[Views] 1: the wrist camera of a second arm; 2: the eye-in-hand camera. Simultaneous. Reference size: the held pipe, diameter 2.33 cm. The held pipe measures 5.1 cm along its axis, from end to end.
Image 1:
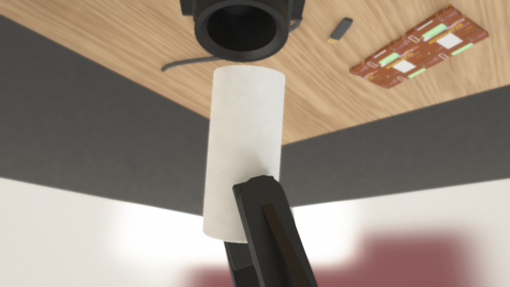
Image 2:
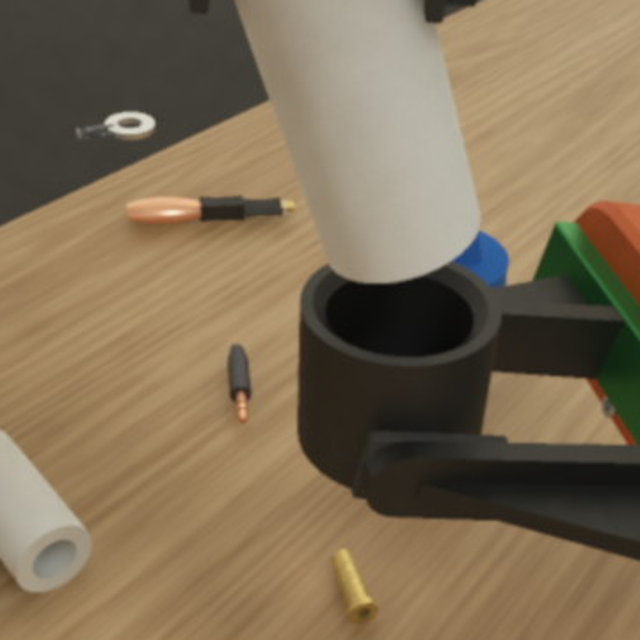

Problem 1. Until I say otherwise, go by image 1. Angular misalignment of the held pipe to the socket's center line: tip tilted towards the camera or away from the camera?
towards
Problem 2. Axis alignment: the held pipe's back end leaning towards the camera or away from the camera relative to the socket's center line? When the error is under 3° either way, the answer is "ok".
away
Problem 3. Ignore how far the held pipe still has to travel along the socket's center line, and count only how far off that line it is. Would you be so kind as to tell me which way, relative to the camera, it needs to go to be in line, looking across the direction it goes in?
Toward the camera
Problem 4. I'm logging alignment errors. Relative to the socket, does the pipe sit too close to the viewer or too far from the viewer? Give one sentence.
It sits too far from the viewer.
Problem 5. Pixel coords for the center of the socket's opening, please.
[241, 35]
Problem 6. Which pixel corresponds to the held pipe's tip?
[249, 75]
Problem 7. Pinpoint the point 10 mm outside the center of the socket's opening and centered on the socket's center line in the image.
[241, 60]
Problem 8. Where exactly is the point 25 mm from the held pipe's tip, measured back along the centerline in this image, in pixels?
[244, 151]
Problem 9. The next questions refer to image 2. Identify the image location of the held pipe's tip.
[401, 233]
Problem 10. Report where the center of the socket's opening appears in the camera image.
[400, 303]
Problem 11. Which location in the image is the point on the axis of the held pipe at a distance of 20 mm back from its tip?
[366, 112]
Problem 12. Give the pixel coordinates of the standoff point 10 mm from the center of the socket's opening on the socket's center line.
[405, 249]
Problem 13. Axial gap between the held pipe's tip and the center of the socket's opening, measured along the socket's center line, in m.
0.0147 m
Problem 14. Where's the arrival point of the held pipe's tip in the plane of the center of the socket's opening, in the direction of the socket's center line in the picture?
[394, 315]
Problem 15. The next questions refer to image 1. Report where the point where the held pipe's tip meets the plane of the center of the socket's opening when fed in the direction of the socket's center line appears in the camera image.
[250, 38]
